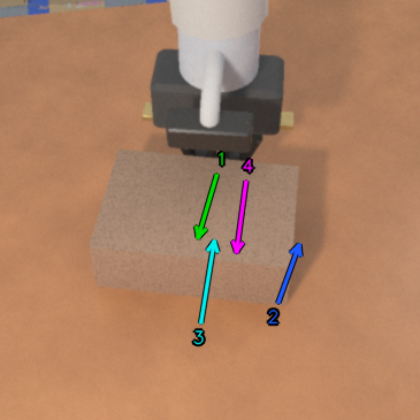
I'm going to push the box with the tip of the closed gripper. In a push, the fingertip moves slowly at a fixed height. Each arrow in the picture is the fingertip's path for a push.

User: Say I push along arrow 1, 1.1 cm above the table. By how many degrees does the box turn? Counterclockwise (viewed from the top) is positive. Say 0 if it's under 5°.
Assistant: 0
